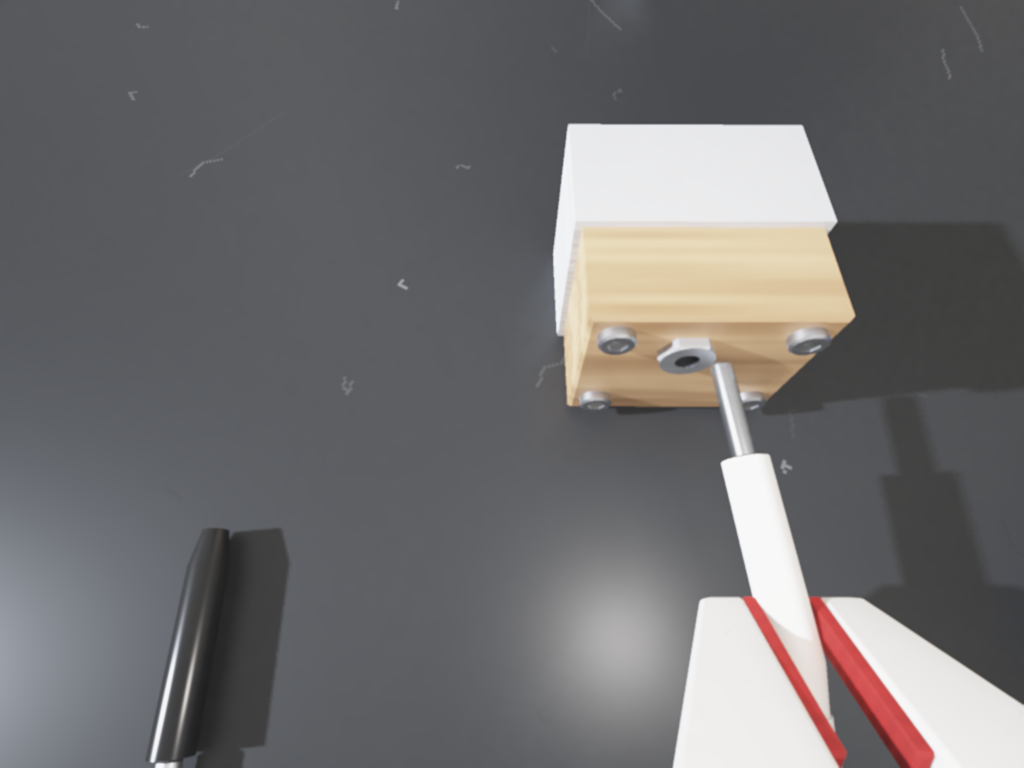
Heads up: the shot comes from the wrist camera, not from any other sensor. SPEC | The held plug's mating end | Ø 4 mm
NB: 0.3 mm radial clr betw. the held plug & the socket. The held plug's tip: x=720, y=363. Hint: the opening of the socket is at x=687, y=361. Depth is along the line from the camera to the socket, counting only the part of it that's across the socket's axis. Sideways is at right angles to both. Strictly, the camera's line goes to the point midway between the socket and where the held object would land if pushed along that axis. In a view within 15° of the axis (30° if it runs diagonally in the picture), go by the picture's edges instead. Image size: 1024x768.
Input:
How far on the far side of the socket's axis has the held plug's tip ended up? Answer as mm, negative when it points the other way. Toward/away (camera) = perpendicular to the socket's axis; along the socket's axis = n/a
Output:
2.6
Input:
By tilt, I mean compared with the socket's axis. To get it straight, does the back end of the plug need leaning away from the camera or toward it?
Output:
Toward the camera
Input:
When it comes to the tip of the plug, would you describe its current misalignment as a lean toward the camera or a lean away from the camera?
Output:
Toward
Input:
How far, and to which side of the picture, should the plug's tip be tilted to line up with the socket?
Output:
3° to the right
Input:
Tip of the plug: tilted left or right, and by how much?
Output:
Left by 3°
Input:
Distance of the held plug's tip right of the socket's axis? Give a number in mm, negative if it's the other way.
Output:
5.6
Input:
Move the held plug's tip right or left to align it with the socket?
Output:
left
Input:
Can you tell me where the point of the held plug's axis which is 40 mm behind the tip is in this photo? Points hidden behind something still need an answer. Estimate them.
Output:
x=780, y=596
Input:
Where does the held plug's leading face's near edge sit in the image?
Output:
x=720, y=361
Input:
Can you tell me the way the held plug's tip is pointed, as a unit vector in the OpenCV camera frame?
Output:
[-0.10, -0.93, 0.35]
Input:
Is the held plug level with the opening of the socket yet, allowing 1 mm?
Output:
yes
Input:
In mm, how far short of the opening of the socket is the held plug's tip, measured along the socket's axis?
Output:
0.3 mm
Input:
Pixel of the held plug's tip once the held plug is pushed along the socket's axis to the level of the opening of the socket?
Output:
x=720, y=362
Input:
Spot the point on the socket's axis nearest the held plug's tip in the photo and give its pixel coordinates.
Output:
x=687, y=363
